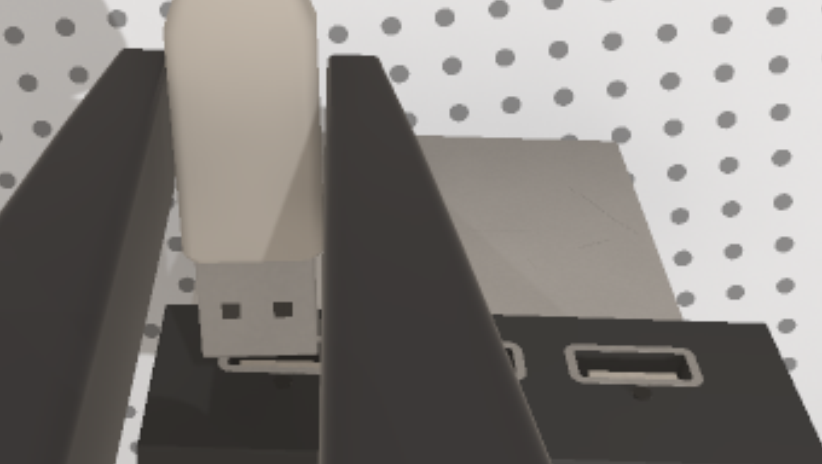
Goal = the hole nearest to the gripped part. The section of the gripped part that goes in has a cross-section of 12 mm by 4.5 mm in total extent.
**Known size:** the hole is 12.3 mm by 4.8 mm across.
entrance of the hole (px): (284, 353)
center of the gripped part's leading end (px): (261, 345)
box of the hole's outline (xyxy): [227, 338, 340, 369]
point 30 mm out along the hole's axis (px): (289, 110)
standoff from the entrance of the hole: 5 mm
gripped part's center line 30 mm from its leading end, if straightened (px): (263, 89)
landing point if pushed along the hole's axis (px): (261, 383)
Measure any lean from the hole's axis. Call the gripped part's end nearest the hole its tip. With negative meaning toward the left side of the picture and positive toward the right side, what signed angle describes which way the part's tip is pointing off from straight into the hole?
+4°
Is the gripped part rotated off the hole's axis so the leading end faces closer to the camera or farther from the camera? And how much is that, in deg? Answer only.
closer, 4°
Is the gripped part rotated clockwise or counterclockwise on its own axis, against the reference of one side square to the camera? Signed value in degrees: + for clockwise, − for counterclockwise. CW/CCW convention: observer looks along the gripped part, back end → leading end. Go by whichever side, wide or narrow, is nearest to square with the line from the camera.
5
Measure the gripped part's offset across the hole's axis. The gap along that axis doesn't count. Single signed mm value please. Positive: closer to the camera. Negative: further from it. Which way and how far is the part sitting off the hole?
5
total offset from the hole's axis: 6 mm
